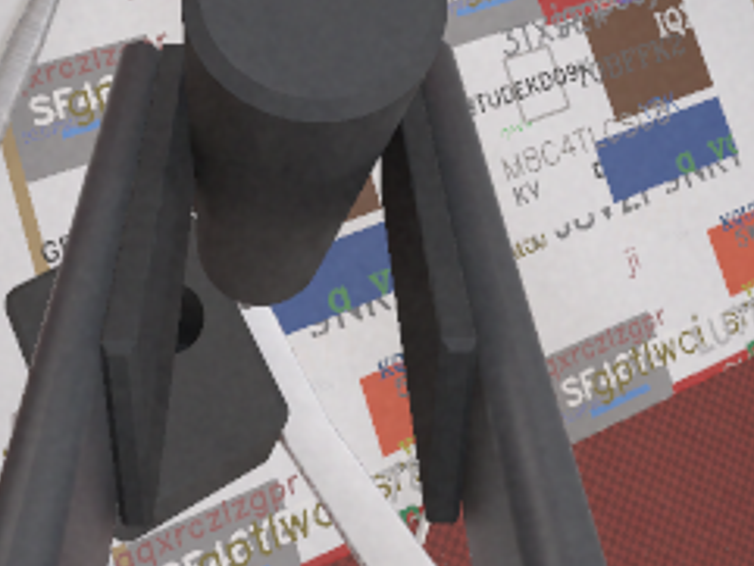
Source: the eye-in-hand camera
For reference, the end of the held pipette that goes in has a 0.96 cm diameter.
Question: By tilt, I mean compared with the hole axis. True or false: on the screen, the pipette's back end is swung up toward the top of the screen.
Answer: False
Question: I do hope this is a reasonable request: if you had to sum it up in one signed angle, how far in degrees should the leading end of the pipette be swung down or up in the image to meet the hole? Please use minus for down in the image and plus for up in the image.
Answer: -5°
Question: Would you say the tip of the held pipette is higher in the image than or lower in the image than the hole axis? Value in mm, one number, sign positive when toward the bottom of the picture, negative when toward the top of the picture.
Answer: -0.6
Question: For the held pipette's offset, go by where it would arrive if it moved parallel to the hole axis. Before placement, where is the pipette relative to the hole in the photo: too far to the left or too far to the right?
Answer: It's too far to the right.
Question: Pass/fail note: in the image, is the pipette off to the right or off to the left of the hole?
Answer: Off to the right
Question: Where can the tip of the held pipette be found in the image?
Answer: (246, 304)
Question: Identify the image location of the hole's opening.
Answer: (169, 317)
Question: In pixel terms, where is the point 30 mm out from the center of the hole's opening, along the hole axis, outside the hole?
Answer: (162, 273)
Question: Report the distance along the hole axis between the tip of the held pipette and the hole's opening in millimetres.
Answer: Can't tell exactly when looking along the axis: about 6 to 26 mm. A look from the side would help.
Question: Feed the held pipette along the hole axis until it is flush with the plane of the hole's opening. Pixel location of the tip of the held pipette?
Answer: (244, 315)
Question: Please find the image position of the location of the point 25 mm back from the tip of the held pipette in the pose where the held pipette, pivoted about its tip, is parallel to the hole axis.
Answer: (251, 264)
